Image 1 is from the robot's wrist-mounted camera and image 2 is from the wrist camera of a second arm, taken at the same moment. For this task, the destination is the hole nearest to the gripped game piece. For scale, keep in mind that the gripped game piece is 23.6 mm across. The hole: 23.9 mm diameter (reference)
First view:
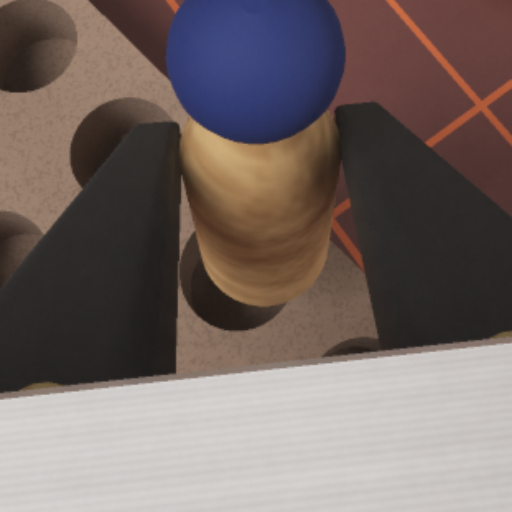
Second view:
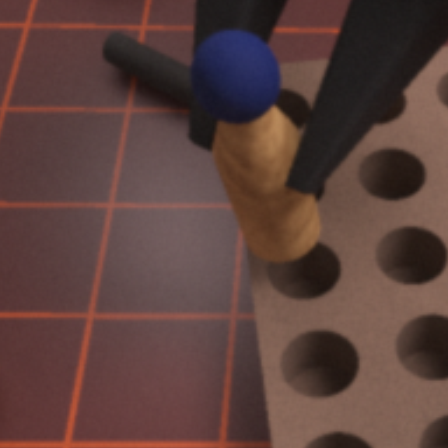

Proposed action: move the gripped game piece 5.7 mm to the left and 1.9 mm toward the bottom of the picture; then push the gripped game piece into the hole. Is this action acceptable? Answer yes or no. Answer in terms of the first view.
No. Swing the gripped game piece's tail end 8° toward the bottom of the picture, pivoting on its bottom. Then make that move, and guide it straight in.
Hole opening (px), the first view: [238, 268]
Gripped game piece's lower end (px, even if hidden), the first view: [264, 241]
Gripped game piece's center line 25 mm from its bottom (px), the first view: [262, 188]
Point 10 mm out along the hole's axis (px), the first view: [235, 259]
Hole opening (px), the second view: [304, 269]
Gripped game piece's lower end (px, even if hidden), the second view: [282, 229]
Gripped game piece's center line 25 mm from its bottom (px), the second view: [267, 180]
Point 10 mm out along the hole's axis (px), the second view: [302, 250]
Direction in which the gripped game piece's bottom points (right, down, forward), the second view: [0.04, 0.39, 0.92]
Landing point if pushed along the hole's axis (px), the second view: [286, 264]
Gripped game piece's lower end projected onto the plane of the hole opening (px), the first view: [266, 259]
